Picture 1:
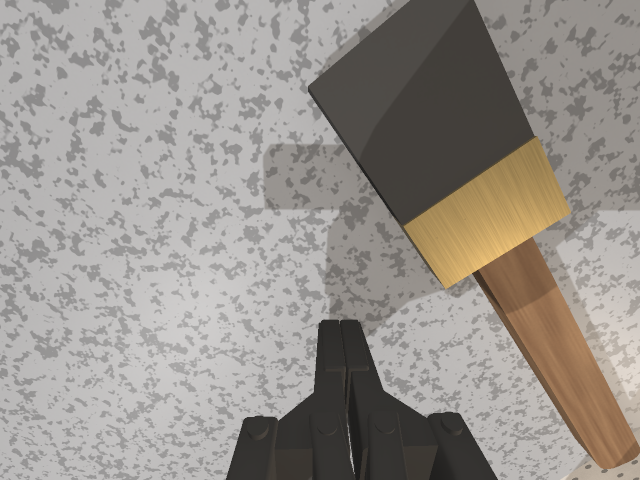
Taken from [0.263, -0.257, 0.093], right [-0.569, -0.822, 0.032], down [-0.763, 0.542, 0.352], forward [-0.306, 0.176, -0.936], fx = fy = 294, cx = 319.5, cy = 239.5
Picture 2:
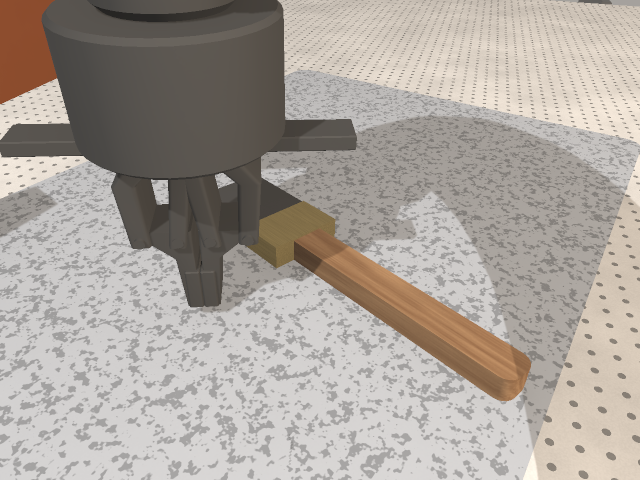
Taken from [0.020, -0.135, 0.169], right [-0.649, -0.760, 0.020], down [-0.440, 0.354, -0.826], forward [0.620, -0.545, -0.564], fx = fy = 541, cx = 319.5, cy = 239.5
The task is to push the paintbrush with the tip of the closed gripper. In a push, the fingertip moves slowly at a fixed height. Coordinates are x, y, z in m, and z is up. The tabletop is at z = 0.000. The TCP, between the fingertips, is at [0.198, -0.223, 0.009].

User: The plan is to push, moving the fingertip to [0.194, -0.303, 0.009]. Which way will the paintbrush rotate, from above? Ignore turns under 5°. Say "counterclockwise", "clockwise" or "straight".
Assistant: clockwise

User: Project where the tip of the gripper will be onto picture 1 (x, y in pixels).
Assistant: [559, 233]

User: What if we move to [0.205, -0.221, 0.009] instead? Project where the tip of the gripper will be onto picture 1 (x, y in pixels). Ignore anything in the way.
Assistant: [321, 335]

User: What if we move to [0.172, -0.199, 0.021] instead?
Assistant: [324, 449]
